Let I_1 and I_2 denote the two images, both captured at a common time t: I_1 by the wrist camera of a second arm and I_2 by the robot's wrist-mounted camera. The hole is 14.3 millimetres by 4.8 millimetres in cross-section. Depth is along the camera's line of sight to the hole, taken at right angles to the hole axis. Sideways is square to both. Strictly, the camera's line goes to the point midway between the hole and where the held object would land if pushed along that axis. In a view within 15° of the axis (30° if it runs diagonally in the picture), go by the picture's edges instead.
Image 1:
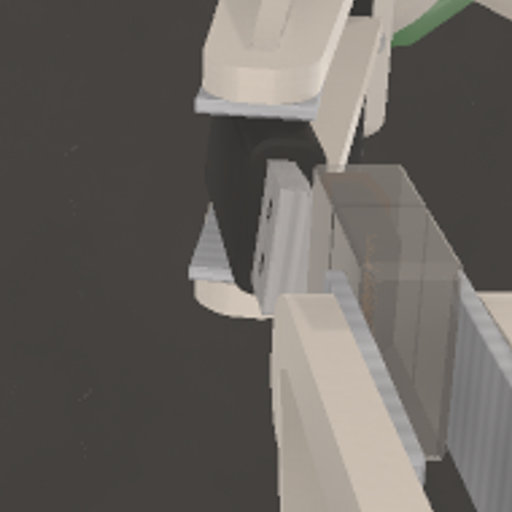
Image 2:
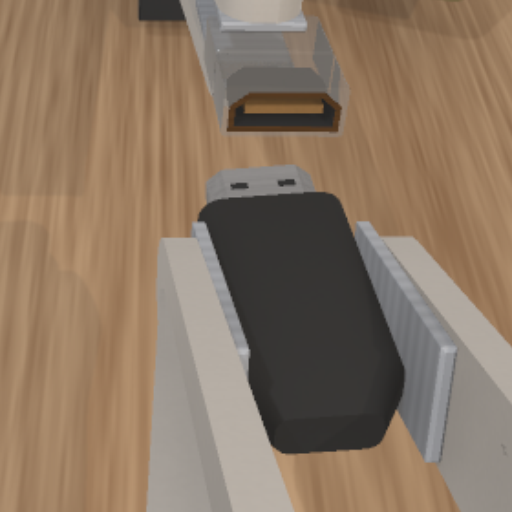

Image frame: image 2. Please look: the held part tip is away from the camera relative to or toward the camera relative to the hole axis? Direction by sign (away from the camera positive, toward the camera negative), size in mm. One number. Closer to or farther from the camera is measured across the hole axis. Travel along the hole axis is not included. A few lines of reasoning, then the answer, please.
Image 2: tip at [257, 179], hole at [284, 112]
Image 1: tip at [293, 255], hole at [352, 252]
Let g be the gap along the axis, d the offset away from image 2's camera, and s the offset to the right in image 2
s ≈ -6.3 mm
In image 2 it looks 7.5 mm out along the axis: 0.54 g + 0.84 d + 0.03 s = 7.5
In image 1 it looks -5.5 mm across the axis (right is positive): -0.69 d + 0.72 s = -5.5
Solving: g = 12.1 mm, d = 1.4 mm
Answer: +1.4
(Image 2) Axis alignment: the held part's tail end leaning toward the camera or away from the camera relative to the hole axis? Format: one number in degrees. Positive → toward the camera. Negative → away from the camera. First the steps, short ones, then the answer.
If it were straight, the held part would be seen about 36° from end-on
It's seen about 37° from end-on
Its tail end leans 37 - 36 = 1° away from the camera, so its tip points toward the camera
Answer: -1
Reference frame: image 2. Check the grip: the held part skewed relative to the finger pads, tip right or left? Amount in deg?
0°
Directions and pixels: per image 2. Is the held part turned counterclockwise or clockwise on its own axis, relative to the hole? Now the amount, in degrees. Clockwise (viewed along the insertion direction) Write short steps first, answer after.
Across its tip, its midline runs from [205, 183] to [309, 175]
Matched to the hole, that would run from [205, 179] to [308, 179]
So it's rolled about 5° counterclockwise
Answer: Counterclockwise, 5°
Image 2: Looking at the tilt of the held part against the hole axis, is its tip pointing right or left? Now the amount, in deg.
Left, 1°
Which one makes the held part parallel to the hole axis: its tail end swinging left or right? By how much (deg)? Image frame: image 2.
Left, 1°
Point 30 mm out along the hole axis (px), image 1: [304, 147]
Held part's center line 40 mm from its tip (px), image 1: [243, 125]
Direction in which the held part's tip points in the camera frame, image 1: [0.04, 0.37, -0.93]
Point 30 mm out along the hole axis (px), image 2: [327, 240]
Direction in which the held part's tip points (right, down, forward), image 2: [-0.03, -0.56, 0.83]
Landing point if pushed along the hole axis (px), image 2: [244, 132]
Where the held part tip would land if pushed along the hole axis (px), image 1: [311, 305]
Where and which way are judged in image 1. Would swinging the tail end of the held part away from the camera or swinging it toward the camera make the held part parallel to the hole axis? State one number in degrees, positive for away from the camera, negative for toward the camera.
+1
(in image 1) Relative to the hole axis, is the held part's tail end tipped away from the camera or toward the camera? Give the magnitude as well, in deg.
Toward, 1°
